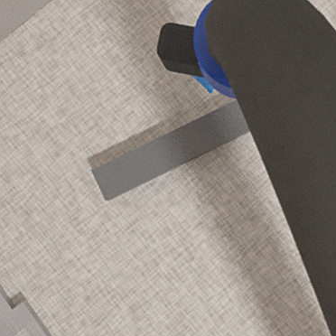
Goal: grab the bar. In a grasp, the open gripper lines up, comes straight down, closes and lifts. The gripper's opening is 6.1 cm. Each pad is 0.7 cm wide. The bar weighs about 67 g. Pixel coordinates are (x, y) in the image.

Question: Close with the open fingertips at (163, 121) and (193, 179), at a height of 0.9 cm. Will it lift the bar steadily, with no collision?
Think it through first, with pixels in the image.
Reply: Way in: clear.
The fingers overlap it by 0.6 cm from their tips.
Width at the pads: 3.0 cm
Once gripped, the pads press on it head-on.
Weight: about 67 g
Center of mass: (176, 148), 0.1 cm horizontally from the middle of where it's gripped
The pads can hold that.
Answer: Yes.
